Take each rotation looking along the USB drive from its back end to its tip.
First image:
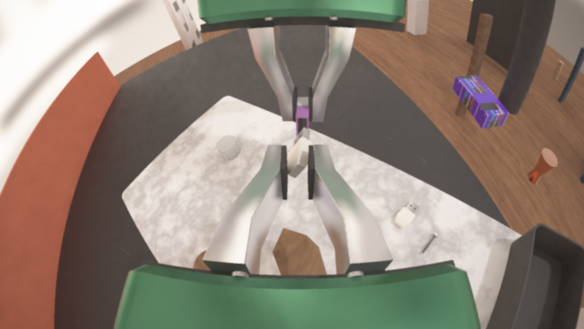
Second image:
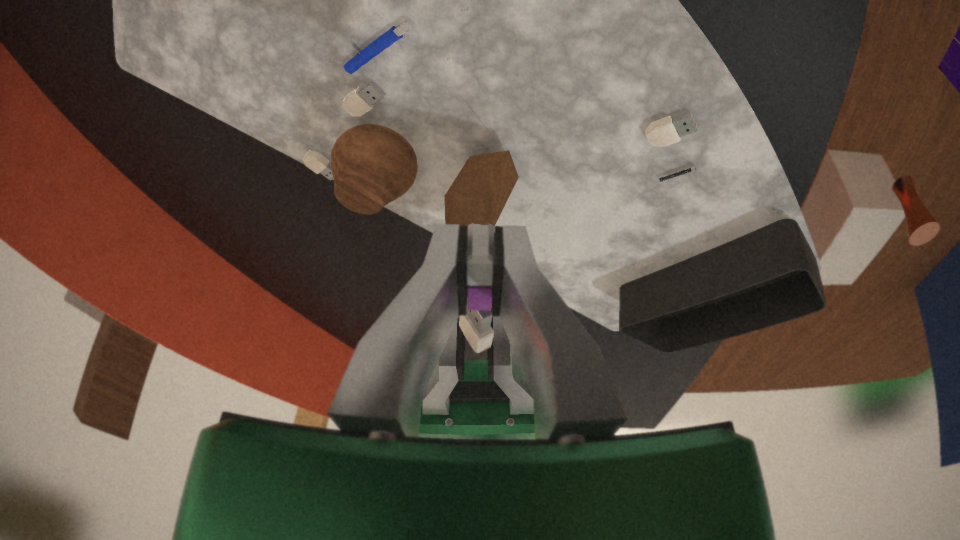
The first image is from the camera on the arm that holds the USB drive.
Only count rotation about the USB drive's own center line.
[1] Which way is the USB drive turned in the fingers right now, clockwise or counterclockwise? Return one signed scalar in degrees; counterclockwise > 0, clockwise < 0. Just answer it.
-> -30.7

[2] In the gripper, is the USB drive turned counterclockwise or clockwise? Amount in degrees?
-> 30.7° clockwise
